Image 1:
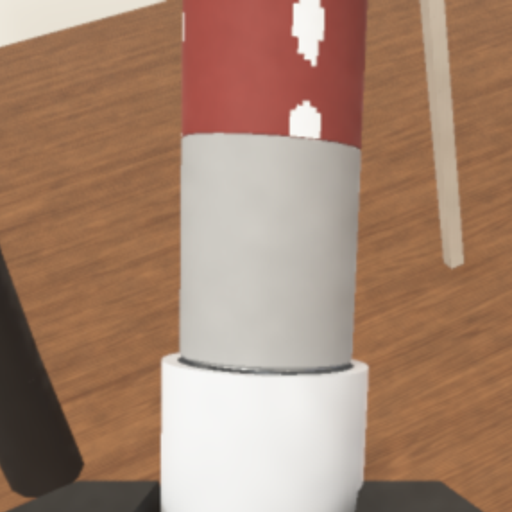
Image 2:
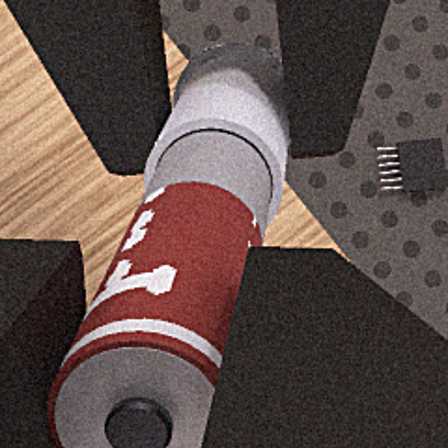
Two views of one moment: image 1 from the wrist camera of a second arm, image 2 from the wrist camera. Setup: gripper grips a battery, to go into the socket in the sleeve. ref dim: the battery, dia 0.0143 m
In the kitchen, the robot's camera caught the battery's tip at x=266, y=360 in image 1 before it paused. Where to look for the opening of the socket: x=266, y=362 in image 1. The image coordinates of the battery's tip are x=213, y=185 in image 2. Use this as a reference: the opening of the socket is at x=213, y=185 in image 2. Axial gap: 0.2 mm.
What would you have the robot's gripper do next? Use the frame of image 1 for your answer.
It's lined up and straight, so push it straight in.
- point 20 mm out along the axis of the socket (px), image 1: x=273, y=113
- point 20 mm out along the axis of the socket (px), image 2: x=192, y=253
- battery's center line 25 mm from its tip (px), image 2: x=185, y=275
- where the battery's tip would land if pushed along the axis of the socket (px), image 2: x=213, y=185
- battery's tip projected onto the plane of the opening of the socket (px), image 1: x=266, y=362
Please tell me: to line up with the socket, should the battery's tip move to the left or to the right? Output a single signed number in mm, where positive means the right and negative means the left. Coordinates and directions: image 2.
0
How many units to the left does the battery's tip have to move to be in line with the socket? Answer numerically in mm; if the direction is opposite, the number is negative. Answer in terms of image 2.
0
